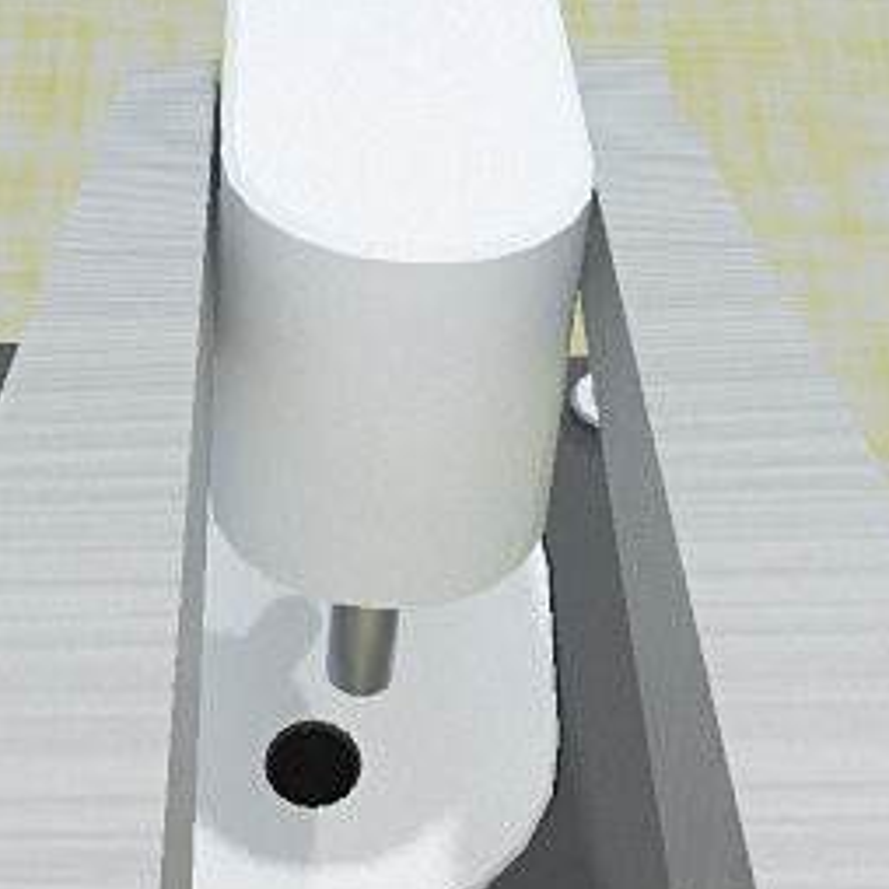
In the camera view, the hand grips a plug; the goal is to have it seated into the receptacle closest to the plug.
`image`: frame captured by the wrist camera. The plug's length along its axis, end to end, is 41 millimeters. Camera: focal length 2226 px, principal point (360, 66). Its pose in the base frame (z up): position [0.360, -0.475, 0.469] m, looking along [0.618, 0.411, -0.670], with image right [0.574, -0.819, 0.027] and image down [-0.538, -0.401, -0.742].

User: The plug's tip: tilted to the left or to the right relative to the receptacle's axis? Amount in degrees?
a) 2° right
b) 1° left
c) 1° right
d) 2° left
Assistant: d
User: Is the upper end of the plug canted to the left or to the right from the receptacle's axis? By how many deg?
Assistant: 2° right
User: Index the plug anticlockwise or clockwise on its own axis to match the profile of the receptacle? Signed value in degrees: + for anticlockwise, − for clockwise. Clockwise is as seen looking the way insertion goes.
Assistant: -2
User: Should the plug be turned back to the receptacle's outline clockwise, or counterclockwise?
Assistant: clockwise
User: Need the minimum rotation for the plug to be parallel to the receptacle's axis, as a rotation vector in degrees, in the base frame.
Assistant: [5, -11, 0]
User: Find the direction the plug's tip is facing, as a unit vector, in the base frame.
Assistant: [-0.18, -0.08, -0.98]
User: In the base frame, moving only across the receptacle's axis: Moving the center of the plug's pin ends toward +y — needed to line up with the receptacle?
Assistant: yes
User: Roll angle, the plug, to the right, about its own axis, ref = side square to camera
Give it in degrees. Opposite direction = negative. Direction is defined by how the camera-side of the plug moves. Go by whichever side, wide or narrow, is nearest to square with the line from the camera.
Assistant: 5
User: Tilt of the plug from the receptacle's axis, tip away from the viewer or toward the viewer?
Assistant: toward
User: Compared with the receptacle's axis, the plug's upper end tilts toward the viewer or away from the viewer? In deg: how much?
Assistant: 11° away
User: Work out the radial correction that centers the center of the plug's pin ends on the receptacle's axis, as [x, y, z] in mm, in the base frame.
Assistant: [-1.1, 2.2, 0.0]
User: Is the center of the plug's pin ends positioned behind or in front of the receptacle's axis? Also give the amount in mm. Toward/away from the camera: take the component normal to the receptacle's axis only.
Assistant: 0 mm
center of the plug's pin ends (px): (354, 570)
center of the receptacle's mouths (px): (316, 640)
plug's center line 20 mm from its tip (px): (375, 333)
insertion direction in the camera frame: [-0.03, 0.74, 0.67]
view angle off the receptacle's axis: 33°
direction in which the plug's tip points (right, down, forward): [-0.07, 0.86, 0.51]
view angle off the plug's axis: 47°
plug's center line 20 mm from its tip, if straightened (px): (363, 377)
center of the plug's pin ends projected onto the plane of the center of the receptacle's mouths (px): (351, 645)
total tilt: 12°
